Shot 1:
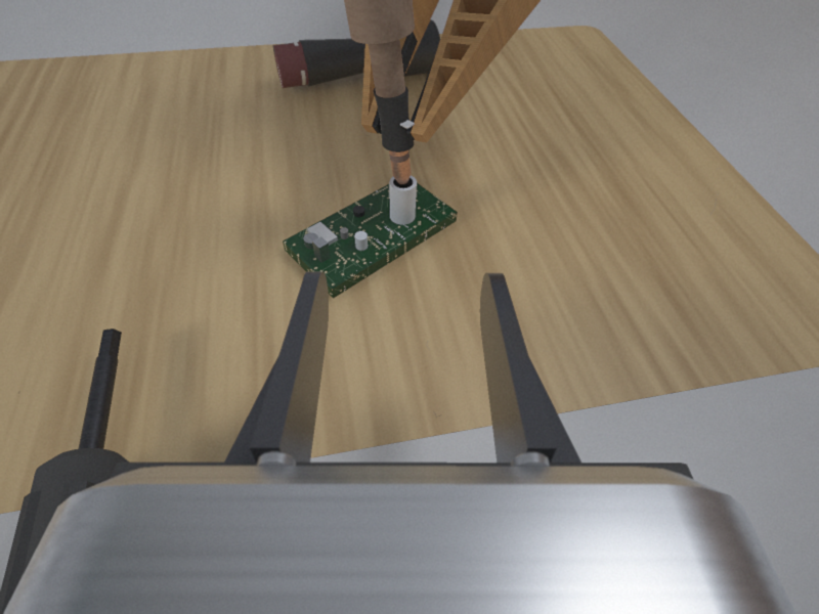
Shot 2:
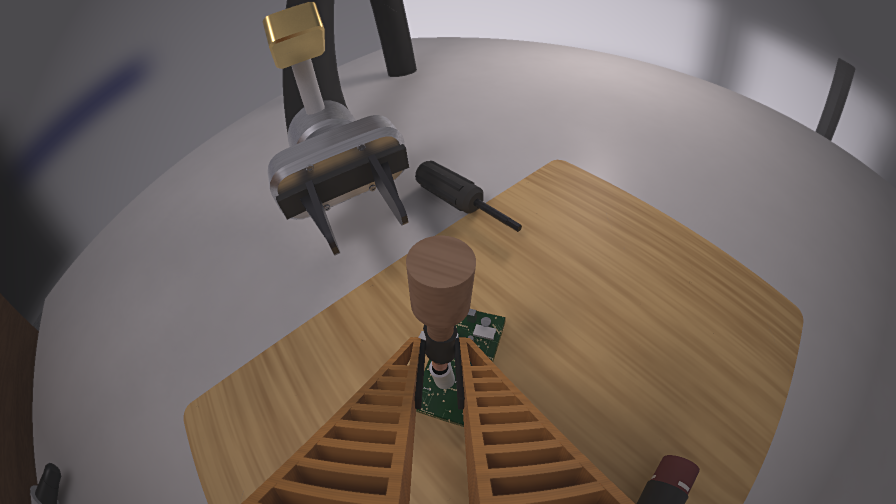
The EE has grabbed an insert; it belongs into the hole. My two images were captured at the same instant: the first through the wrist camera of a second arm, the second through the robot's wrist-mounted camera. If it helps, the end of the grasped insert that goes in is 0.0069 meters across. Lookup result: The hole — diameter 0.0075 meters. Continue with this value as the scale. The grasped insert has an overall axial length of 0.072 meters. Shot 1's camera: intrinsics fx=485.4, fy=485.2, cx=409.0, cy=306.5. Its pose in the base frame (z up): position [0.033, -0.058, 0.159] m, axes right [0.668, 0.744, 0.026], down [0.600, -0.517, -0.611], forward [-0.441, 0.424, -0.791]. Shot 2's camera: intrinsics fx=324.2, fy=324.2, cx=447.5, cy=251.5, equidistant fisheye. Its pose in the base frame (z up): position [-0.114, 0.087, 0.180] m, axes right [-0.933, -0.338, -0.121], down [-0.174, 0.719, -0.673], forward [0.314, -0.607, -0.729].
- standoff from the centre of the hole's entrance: 0.4 mm
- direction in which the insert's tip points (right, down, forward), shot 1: [0.11, 0.65, 0.75]
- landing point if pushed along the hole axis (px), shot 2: (440, 367)
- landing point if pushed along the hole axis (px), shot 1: (403, 182)
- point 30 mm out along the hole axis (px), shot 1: (404, 106)
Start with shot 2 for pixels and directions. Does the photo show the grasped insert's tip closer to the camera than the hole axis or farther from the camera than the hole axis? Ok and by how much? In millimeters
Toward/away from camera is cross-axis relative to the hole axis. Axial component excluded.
0.1 mm farther
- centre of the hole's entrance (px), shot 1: (403, 182)
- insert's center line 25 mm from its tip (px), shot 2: (440, 341)
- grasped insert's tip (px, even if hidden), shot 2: (440, 366)
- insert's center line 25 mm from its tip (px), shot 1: (394, 117)
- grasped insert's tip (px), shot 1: (403, 181)
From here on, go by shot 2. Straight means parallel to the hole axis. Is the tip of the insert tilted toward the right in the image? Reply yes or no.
no
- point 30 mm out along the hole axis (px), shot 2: (428, 337)
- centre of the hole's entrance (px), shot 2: (440, 367)
